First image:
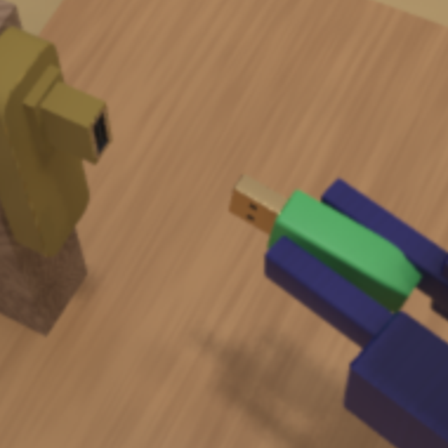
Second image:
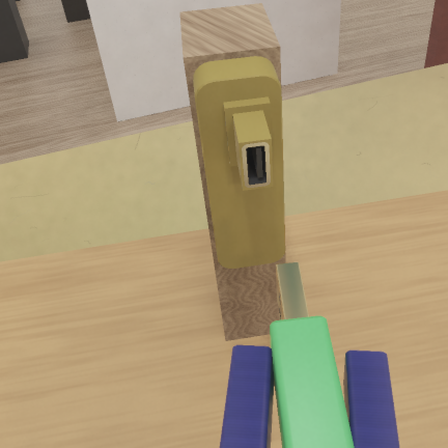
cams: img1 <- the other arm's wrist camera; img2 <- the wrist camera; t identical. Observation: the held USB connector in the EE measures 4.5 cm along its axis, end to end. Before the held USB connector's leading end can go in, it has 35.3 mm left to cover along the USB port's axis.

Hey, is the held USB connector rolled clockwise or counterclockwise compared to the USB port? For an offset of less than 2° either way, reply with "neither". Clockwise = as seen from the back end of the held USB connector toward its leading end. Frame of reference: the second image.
neither
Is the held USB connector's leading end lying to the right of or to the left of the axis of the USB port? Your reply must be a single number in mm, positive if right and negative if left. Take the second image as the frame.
1
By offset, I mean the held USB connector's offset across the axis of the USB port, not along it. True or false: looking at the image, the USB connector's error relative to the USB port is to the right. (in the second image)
True
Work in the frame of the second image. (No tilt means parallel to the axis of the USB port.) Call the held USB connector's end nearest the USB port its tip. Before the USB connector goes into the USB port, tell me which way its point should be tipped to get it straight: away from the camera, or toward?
Away
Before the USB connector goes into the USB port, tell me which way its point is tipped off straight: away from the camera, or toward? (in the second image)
Toward
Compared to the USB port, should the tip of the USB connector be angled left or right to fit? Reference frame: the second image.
Left.
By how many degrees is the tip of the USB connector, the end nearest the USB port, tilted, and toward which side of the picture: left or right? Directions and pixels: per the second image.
4° to the right
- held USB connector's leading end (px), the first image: [235, 192]
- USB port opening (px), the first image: [100, 134]
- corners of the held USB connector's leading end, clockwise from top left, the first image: [243, 172], [237, 197], [227, 211], [233, 187]
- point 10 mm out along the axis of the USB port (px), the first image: [137, 150]
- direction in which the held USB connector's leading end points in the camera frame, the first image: [-0.84, -0.51, 0.16]
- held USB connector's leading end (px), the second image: [287, 278]
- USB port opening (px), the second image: [256, 165]
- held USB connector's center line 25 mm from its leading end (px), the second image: [309, 414]
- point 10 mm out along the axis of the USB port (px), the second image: [262, 191]
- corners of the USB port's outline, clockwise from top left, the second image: [245, 147], [264, 145], [266, 182], [248, 185]
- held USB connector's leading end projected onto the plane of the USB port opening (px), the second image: [260, 167]
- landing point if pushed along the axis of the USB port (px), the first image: [102, 133]
